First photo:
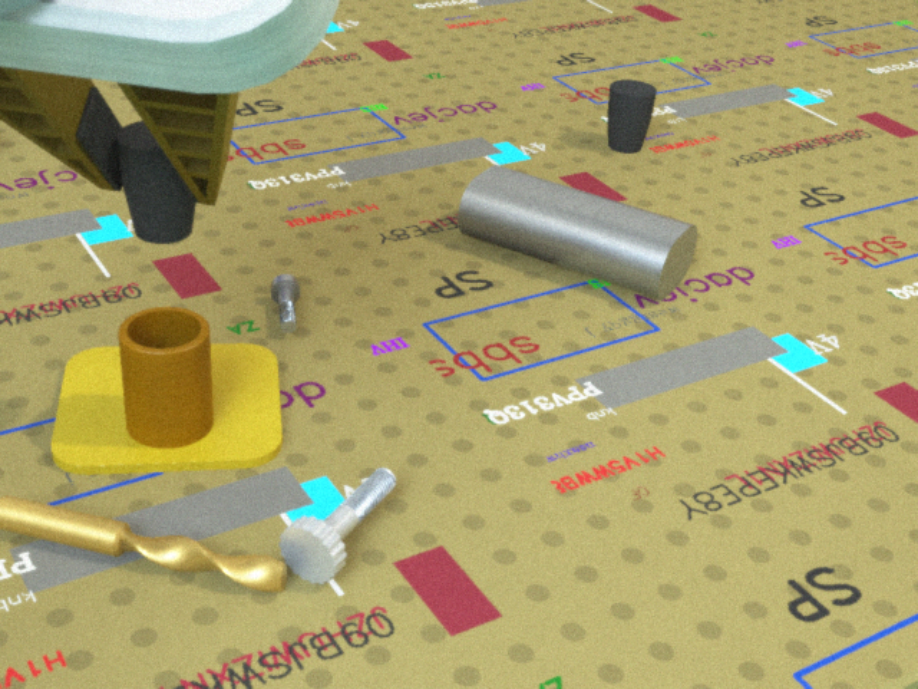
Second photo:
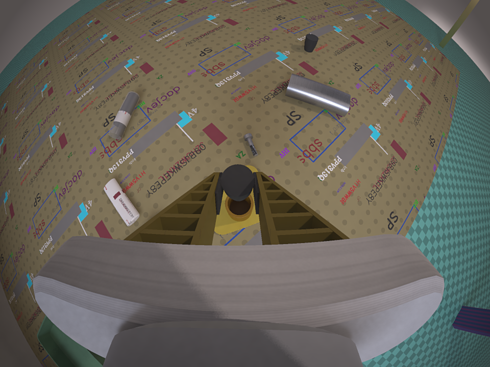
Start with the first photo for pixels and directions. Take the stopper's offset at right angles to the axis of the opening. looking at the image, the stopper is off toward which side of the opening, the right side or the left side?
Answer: the right side

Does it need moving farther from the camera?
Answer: No.

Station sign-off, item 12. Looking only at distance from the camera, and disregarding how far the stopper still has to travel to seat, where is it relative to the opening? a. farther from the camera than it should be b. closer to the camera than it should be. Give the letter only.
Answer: a

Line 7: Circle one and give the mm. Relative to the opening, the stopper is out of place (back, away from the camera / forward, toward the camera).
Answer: Back, away from the camera, 4.2 mm
